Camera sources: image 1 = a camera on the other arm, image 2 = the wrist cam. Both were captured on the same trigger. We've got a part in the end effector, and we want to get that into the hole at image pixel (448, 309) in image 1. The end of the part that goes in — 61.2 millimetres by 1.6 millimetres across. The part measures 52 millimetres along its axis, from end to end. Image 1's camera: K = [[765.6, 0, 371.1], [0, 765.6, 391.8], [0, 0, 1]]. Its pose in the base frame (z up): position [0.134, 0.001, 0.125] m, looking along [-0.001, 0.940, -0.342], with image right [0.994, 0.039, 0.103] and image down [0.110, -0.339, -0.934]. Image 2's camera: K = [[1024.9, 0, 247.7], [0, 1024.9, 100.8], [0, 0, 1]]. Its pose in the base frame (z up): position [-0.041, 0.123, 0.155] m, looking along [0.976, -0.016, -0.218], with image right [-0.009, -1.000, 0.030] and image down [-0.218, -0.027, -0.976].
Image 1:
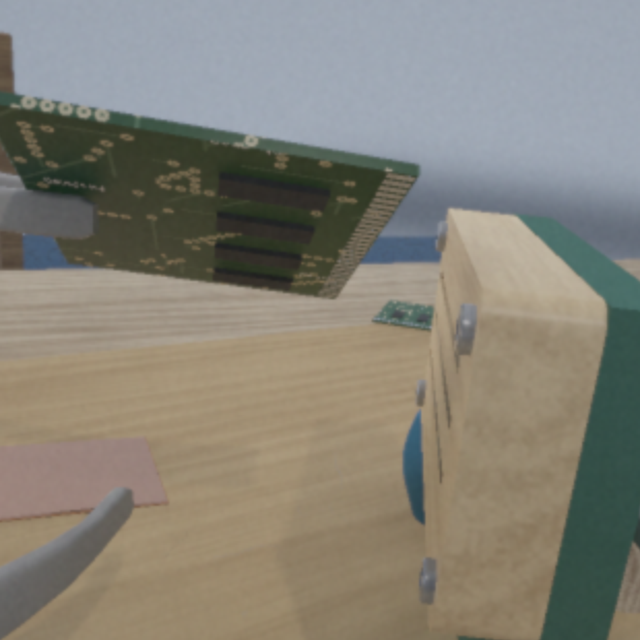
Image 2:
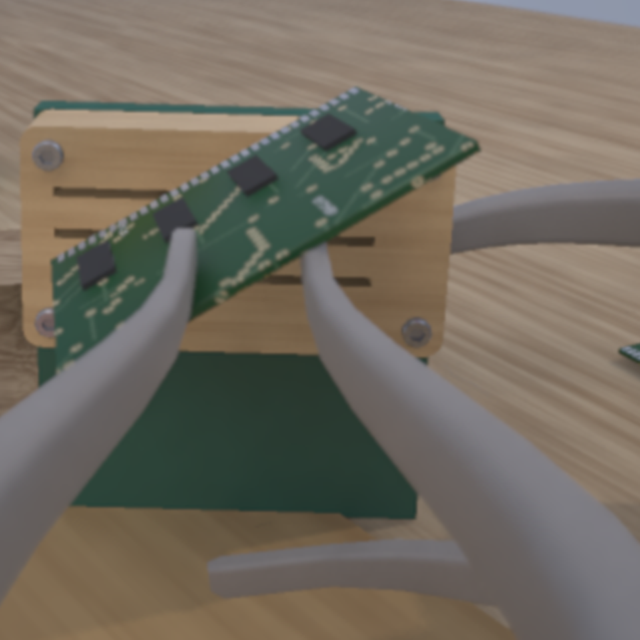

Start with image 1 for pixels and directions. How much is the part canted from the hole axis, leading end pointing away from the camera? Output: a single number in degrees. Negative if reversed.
12

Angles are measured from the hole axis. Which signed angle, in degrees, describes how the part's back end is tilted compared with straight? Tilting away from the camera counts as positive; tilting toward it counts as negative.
-12°

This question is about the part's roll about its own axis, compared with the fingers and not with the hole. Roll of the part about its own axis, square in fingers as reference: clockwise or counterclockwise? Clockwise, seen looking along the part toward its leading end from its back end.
Counterclockwise

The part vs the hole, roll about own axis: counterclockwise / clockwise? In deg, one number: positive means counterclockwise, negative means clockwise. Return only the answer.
29

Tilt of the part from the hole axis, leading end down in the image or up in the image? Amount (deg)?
Down, 2°

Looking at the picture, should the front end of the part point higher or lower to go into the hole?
higher

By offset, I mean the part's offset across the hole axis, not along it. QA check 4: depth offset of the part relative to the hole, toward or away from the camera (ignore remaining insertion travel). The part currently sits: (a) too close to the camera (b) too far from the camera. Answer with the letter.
a
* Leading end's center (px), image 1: (368, 248)
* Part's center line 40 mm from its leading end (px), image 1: (114, 210)
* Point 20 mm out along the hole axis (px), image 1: (328, 296)
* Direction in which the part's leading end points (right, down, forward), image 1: [0.97, 0.11, 0.20]
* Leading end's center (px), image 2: (207, 174)
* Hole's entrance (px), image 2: (215, 196)
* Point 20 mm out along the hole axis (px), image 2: (211, 232)
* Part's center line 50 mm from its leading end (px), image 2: (272, 261)
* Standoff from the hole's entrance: 14.2 mm
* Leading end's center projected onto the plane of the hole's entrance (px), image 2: (210, 153)
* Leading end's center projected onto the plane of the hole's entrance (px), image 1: (454, 257)
